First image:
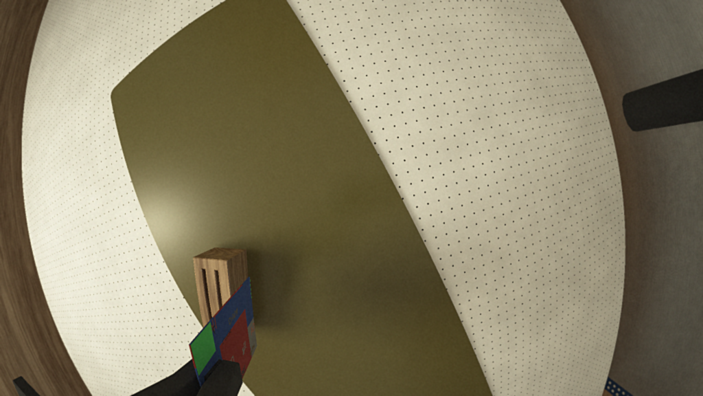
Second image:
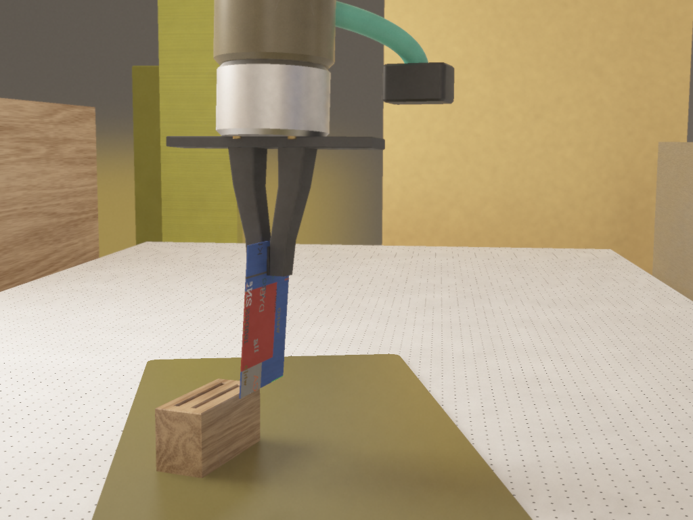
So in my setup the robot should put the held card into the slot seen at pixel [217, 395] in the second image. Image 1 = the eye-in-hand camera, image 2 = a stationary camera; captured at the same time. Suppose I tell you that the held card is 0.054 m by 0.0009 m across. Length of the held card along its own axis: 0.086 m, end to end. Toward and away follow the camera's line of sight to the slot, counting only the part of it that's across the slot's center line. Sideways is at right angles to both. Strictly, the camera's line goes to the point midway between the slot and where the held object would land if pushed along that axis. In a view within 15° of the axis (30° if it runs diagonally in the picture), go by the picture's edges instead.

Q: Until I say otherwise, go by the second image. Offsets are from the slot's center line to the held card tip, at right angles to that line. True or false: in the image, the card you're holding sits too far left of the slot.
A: False
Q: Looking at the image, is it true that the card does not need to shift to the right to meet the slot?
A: Yes
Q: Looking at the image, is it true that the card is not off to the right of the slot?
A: No
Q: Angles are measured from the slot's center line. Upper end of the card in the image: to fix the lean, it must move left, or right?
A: left
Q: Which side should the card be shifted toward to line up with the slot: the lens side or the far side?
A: the far side
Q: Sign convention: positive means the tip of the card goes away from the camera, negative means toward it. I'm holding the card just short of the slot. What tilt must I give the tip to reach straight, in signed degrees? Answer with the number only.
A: -2
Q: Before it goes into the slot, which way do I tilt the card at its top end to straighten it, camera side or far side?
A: Far side
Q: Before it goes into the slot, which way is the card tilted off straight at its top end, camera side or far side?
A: Camera side
